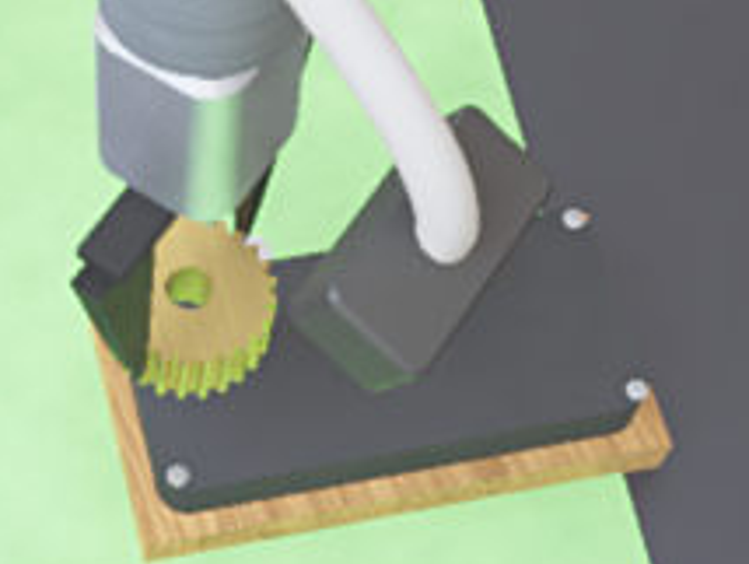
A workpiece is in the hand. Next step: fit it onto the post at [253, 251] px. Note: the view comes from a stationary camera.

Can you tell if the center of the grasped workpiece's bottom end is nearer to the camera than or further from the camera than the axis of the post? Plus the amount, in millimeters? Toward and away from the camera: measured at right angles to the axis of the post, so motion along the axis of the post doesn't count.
Nearer, 32.9 mm
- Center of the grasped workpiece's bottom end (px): (184, 321)
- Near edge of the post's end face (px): (251, 267)
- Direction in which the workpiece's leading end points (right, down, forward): [-0.05, 0.52, 0.85]
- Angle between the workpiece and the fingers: 4°
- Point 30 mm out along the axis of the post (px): (260, 200)
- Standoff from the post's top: 10.7 mm
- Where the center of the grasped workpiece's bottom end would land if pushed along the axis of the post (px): (183, 338)
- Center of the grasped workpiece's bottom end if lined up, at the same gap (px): (255, 233)
